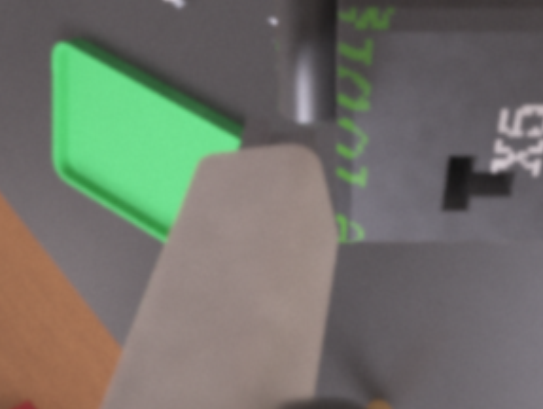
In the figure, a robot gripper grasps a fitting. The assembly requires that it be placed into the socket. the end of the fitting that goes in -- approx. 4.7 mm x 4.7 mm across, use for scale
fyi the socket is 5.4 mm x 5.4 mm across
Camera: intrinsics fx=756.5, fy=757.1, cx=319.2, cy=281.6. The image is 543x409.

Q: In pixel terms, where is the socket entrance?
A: [478, 184]

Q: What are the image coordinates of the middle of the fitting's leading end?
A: [285, 141]

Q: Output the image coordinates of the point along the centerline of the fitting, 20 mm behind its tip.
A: [232, 343]

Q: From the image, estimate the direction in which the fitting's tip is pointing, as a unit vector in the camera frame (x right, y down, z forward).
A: [0.12, -0.70, 0.70]

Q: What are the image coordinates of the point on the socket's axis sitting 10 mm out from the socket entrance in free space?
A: [499, 270]

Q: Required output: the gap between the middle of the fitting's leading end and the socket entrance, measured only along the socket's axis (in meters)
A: 0.001 m

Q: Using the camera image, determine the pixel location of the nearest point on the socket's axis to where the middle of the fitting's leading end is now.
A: [479, 188]

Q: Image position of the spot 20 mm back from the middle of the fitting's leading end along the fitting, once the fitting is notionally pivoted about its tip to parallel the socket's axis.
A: [271, 340]

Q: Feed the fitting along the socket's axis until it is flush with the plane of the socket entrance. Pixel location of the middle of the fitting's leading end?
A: [286, 137]

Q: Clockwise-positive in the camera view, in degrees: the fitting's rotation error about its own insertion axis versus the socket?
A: -12°

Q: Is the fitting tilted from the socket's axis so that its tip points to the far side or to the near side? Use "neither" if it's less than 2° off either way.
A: neither

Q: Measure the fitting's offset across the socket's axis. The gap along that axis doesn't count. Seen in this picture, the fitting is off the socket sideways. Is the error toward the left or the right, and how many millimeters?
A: Toward the left, 14 mm

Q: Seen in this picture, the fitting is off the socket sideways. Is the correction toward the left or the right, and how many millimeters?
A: Toward the right, 14 mm

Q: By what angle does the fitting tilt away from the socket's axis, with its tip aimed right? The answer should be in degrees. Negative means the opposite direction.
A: +6

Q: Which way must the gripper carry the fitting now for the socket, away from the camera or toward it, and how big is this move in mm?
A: Away from the camera, 6 mm.

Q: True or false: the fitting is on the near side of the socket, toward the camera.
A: True
